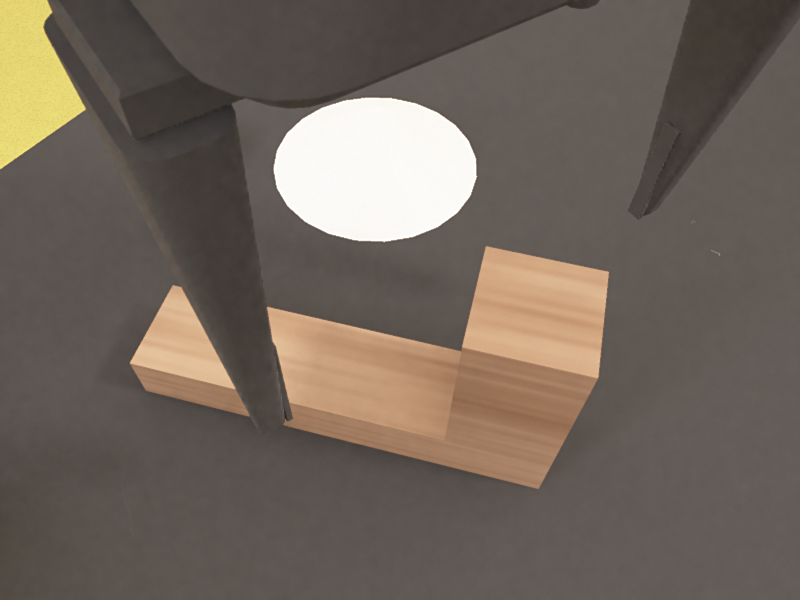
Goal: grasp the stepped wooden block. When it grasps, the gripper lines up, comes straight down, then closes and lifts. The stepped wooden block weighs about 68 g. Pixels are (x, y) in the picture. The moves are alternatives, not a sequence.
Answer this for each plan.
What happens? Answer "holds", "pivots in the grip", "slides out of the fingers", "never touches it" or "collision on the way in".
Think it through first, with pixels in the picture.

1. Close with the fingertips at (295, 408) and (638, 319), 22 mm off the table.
Way in: clear.
The fingers overlap it by 47 mm from their tips.
They meet a corner or a slope.
That's too steep for friction to hold.
Answer: slides out of the fingers

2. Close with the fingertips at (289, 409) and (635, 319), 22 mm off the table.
Way in: clear.
The fingers overlap it by 46 mm from their tips.
They meet a corner or a slope.
That's too steep for friction to hold.
Answer: slides out of the fingers
